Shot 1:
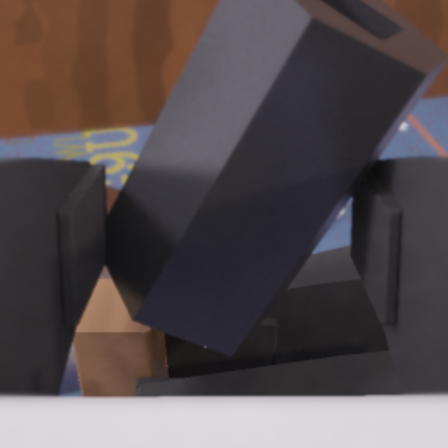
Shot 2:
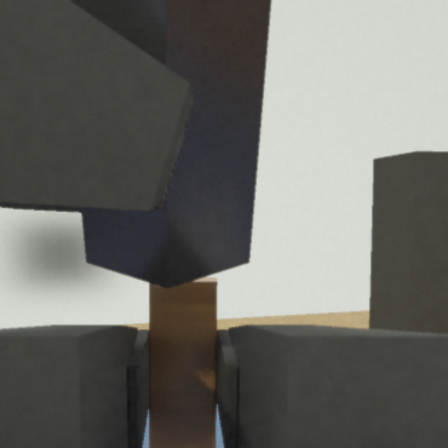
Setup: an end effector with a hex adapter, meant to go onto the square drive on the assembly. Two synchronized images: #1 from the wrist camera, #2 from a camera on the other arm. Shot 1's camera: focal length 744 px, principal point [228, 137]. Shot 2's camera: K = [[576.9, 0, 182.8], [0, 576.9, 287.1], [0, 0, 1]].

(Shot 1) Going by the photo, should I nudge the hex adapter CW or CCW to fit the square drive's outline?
Nudge it 26.2° CCW.

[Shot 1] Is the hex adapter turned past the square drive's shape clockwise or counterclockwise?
clockwise

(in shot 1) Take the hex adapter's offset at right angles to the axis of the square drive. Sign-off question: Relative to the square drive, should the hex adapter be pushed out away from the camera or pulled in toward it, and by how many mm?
Out away from the camera, 5 mm

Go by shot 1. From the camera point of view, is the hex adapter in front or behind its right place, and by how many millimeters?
In front, 5 mm

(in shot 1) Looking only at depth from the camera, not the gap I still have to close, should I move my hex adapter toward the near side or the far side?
Toward the far side.

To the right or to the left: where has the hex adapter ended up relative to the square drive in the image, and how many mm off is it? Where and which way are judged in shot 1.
To the right, 11 mm

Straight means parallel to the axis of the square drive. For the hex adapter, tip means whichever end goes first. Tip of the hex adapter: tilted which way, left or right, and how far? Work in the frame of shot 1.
28.5° to the left

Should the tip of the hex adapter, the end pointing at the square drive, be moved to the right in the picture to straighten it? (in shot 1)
Yes

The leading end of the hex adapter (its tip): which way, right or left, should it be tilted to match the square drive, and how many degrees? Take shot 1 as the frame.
Right, 28.5°
